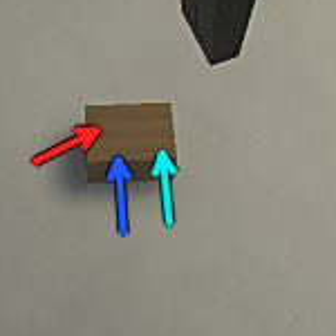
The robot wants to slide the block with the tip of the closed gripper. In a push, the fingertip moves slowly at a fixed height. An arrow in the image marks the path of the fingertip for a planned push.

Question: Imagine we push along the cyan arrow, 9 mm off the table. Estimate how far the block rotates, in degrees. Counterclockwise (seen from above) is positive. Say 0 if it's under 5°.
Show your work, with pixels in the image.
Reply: The push goes from [169, 222] to [162, 154].
In the image, it goes mostly up.
The center of mass is at [129, 142].
The push's line passes right of the center of mass.
Pushing up, right of the center of mass, turns it counterclockwise.
Answer: 33
